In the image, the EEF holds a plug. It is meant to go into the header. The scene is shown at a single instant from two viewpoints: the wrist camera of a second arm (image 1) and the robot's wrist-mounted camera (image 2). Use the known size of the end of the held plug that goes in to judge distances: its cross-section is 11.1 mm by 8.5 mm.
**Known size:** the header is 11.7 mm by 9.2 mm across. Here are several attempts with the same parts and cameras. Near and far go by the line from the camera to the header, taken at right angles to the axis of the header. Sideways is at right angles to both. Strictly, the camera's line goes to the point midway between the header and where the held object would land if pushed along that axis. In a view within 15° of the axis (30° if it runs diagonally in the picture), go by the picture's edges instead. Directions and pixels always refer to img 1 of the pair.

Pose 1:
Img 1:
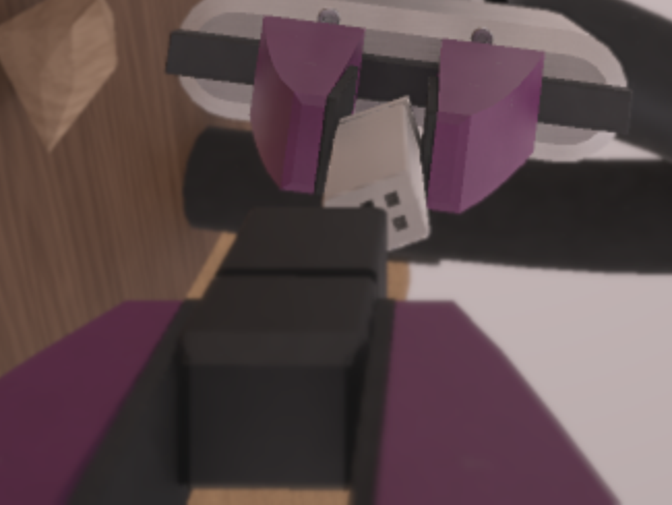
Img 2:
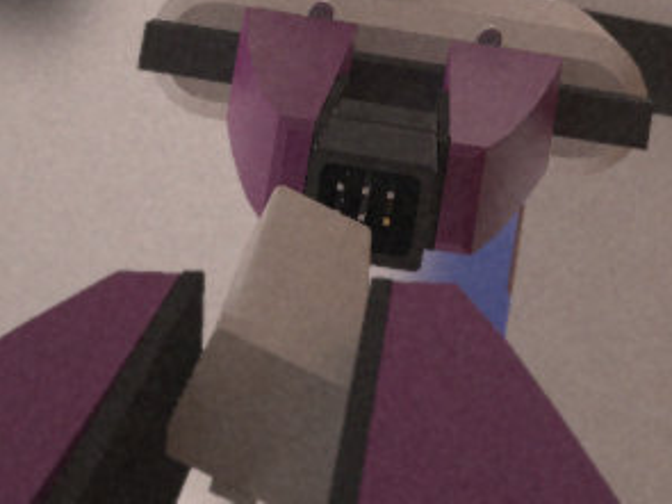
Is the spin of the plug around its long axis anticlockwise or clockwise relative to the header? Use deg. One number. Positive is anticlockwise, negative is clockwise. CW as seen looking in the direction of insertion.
-18.1

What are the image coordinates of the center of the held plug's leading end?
(375, 218)

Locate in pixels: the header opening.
(318, 264)

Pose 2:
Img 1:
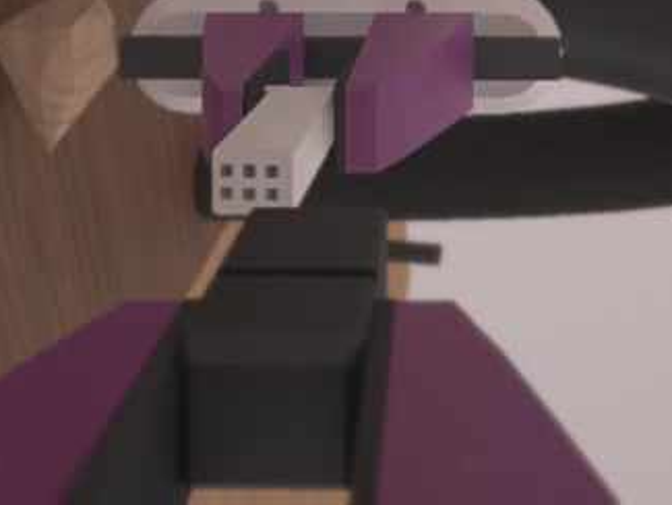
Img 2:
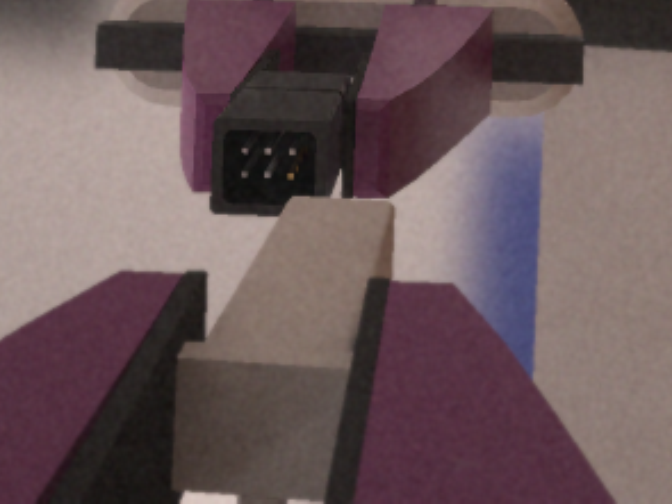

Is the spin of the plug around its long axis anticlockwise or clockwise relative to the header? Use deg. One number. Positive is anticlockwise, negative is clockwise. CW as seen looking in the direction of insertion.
0.0

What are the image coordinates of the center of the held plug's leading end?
(252, 182)

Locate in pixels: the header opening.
(318, 264)

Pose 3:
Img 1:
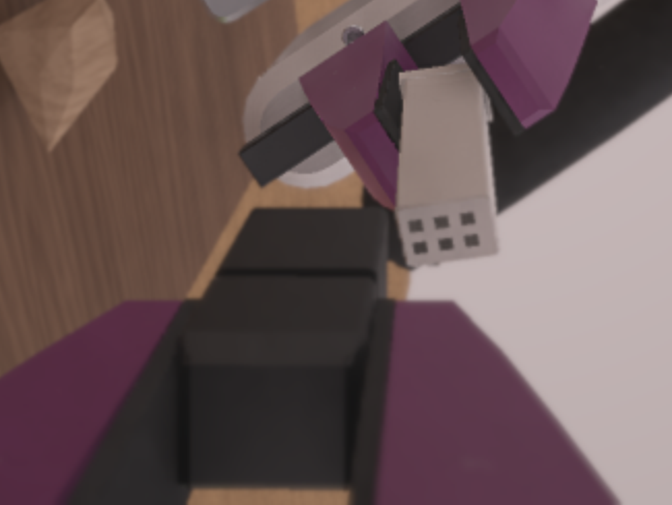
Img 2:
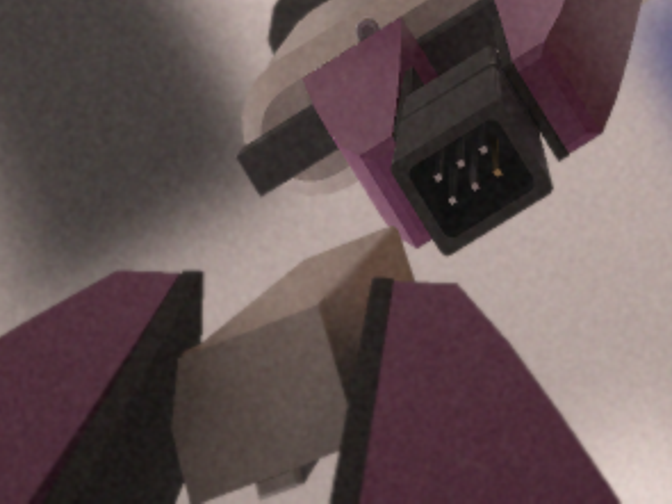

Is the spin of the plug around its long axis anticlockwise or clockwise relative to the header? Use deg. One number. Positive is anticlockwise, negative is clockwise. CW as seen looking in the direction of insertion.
-9.7

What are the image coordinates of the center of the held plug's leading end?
(447, 232)

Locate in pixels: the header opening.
(318, 264)

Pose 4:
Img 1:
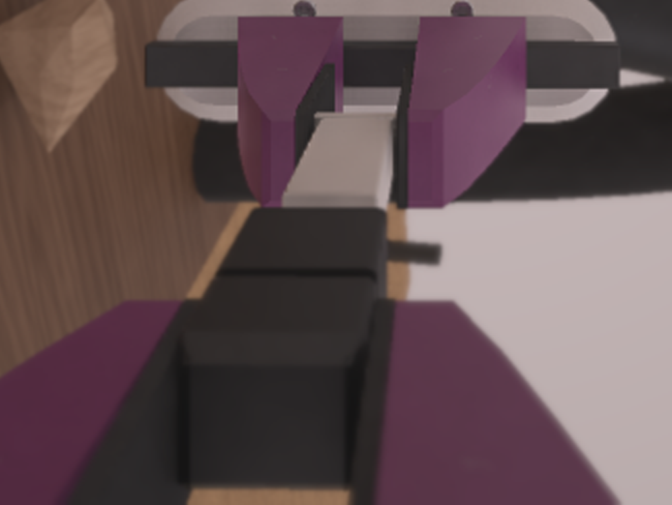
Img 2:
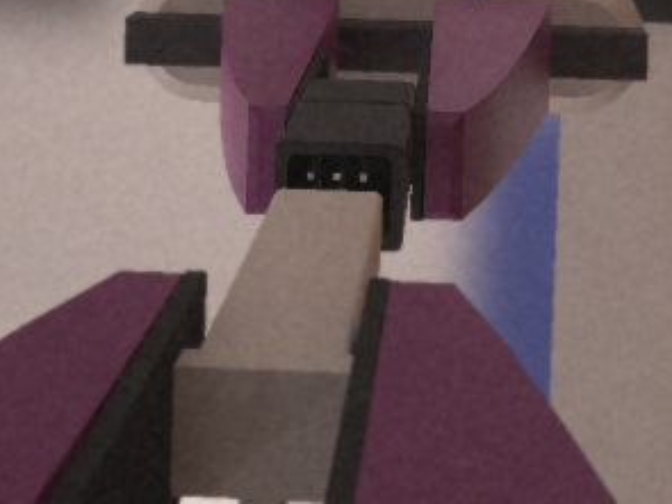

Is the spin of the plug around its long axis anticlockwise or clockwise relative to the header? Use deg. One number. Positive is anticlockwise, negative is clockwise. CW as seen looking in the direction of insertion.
0.0

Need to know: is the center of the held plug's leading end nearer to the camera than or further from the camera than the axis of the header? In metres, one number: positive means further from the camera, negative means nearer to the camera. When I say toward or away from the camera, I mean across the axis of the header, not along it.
0.0000

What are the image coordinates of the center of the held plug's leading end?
(329, 229)

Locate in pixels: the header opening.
(318, 264)
